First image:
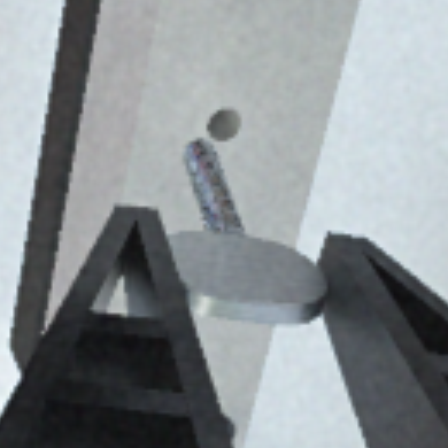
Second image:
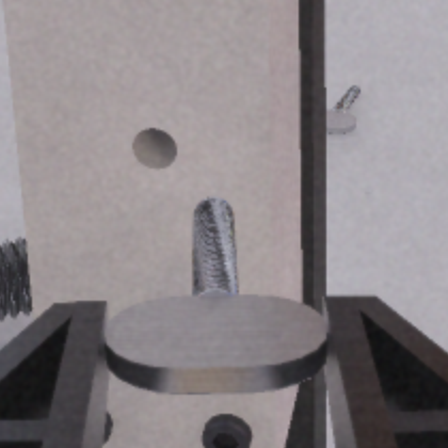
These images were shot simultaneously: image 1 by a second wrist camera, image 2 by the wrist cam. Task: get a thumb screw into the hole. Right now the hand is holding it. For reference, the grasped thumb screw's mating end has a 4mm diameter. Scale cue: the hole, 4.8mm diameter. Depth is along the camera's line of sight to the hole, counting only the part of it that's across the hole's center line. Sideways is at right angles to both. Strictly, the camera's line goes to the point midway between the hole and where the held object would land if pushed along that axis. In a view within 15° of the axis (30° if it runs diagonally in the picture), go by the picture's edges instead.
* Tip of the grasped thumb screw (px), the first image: (199, 152)
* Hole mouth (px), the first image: (224, 125)
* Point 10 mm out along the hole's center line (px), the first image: (255, 154)
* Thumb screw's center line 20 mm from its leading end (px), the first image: (228, 242)
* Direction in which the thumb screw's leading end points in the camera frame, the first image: [0.00, -0.48, 0.88]
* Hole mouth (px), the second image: (154, 148)
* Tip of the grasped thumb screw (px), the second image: (213, 214)
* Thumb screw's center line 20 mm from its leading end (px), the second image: (215, 308)
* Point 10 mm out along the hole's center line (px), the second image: (132, 194)
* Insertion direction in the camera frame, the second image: [0.18, -0.41, 0.90]
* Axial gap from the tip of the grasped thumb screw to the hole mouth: 12 mm
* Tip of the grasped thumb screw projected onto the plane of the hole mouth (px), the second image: (235, 158)
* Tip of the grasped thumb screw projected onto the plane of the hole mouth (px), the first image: (165, 117)
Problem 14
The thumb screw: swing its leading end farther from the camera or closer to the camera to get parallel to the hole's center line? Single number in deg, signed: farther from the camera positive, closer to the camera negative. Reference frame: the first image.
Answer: -5
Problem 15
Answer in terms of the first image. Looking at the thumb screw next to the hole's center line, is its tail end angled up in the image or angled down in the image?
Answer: Down
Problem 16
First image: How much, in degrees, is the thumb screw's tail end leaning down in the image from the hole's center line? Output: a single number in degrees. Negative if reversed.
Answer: 12
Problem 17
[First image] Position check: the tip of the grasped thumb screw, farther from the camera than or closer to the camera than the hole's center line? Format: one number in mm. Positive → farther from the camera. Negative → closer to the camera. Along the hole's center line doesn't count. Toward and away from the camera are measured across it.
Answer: -7
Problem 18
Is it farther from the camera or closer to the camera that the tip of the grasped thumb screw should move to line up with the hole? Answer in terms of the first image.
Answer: Farther
